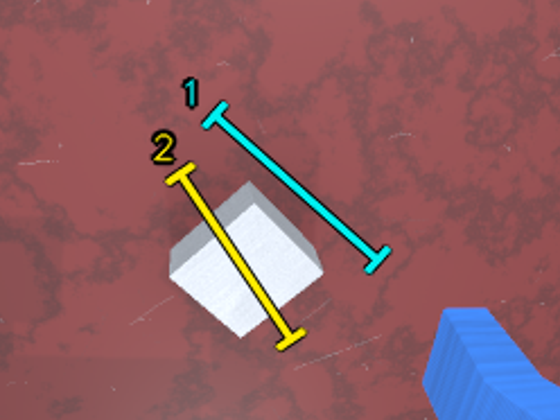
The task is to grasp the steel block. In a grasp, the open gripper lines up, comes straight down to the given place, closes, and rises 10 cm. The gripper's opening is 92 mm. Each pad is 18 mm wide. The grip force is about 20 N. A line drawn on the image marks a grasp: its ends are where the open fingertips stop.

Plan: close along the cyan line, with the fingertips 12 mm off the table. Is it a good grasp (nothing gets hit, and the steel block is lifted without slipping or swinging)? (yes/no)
no
